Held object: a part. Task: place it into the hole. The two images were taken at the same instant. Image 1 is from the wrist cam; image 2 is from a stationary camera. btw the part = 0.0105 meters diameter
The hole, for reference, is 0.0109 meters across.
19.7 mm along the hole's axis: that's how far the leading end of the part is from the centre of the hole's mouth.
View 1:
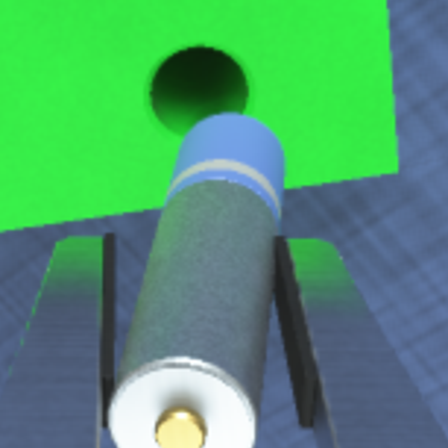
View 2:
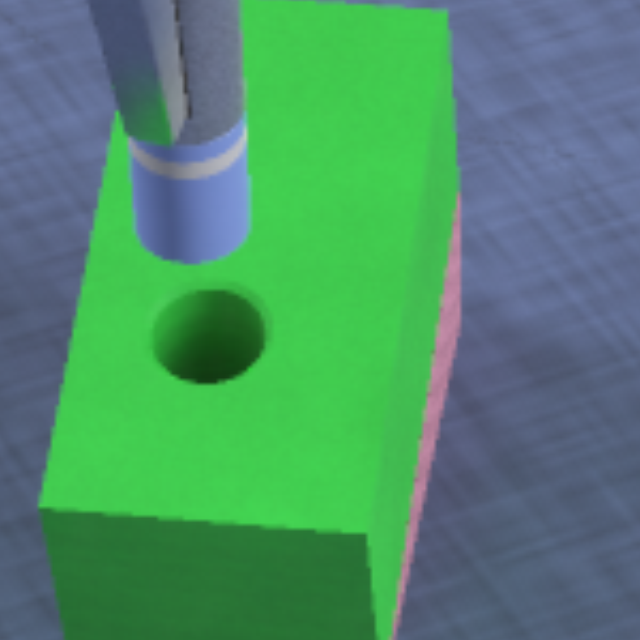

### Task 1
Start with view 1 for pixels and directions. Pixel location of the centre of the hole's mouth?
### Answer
(199, 96)
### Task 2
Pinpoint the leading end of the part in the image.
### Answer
(231, 162)
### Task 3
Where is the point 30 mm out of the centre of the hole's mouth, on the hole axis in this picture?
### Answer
(216, 218)
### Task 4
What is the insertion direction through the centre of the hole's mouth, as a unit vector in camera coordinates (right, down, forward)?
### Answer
[-0.01, -0.49, 0.87]
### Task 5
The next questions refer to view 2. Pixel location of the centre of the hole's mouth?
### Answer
(207, 331)
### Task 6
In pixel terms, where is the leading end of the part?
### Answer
(192, 225)
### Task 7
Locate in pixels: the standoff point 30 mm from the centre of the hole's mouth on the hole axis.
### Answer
(181, 136)
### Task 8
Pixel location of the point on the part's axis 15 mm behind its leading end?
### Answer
(185, 105)
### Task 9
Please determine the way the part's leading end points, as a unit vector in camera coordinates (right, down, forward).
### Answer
[-0.02, 0.65, 0.76]
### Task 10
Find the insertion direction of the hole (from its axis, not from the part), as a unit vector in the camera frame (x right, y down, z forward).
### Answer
[0.01, 0.53, 0.85]
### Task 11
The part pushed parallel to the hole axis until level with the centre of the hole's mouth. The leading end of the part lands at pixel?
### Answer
(209, 351)
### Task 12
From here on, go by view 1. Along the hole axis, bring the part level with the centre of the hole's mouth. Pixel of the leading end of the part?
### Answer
(218, 88)
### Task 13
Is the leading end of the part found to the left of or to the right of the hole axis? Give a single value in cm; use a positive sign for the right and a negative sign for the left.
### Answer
0.2
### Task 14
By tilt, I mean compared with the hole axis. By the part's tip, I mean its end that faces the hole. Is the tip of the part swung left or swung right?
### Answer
It's swung right.
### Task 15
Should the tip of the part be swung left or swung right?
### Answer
It should be swung left.
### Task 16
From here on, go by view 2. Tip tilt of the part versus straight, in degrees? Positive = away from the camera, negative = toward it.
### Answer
-8°
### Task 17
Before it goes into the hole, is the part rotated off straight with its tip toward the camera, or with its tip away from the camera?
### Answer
It's rotated with its tip toward the camera.
